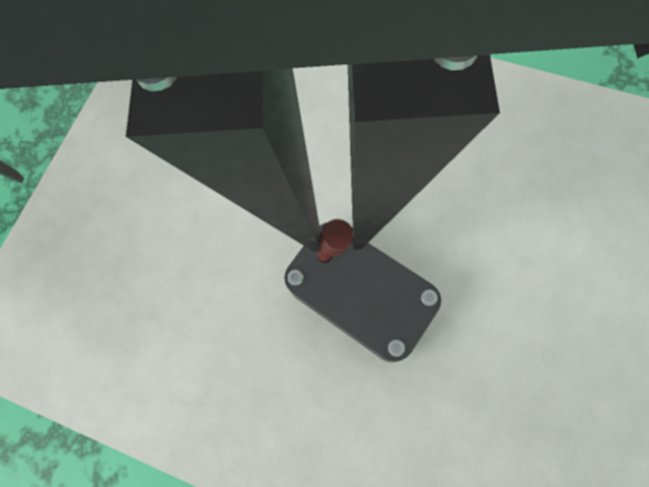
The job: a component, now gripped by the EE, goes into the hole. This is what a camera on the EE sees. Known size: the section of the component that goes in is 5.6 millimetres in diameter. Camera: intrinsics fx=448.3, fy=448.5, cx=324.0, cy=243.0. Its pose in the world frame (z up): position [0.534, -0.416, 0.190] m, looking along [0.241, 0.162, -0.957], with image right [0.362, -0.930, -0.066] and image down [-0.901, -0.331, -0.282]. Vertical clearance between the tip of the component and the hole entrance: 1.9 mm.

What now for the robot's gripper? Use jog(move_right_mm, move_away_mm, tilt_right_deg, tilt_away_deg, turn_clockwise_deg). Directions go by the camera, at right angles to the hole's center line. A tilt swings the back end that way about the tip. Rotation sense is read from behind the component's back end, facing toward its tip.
jog(0.1, 0.0, -10, 7, 0)

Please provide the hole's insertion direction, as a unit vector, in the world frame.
[0.00, 0.00, -1.00]

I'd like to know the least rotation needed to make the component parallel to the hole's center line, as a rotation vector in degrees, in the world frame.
[-12, 0, 0]
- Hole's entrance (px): [325, 255]
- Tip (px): [324, 254]
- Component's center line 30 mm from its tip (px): [336, 237]
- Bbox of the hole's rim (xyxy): [317, 248, 332, 262]
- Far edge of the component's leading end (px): [323, 247]
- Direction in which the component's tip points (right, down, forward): [-0.13, 0.21, 0.97]
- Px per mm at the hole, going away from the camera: 2.4
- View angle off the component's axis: 13°
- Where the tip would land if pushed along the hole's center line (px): [325, 255]
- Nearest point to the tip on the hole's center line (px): [324, 254]
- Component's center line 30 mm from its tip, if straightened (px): [318, 231]
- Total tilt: 12°
